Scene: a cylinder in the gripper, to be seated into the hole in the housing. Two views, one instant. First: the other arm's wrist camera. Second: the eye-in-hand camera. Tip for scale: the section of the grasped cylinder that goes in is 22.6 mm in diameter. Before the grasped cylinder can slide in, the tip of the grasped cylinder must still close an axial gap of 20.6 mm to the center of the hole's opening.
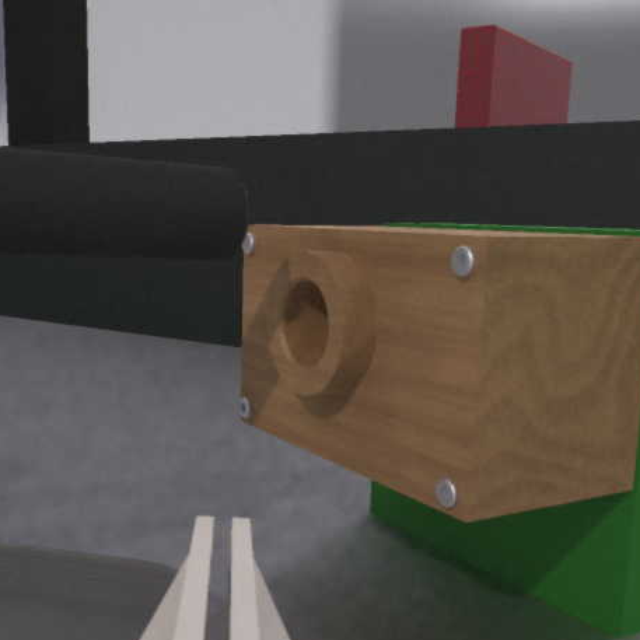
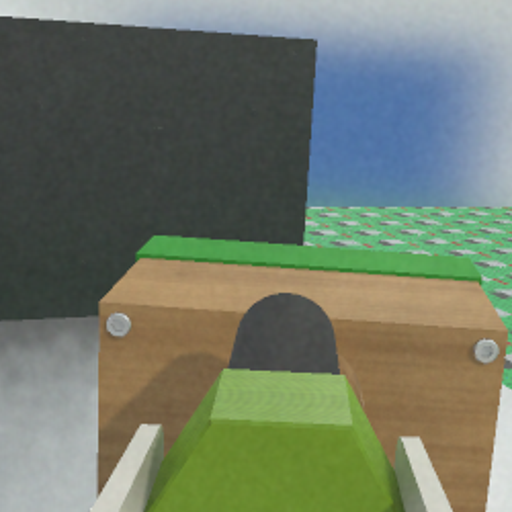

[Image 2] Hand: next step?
Swing the cylinder's rear end 2° farther from the camera, pivoting on its leading end. Shift the cylinder 4 mm right and 27 mm farther from the camera. Then push it straight in.
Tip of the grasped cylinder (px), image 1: [230, 215]
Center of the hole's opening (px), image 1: [302, 324]
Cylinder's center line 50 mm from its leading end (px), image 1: [30, 203]
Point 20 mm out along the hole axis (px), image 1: [234, 327]
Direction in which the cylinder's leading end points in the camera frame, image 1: [0.86, -0.06, 0.51]
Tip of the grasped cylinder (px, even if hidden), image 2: [285, 338]
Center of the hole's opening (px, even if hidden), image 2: [291, 418]
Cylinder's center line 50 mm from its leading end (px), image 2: [282, 411]
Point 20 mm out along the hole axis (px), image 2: [287, 449]
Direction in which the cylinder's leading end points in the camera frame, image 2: [-0.02, -0.23, 0.97]
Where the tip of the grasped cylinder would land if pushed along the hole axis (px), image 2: [289, 315]
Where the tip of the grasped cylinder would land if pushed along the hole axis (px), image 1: [301, 216]
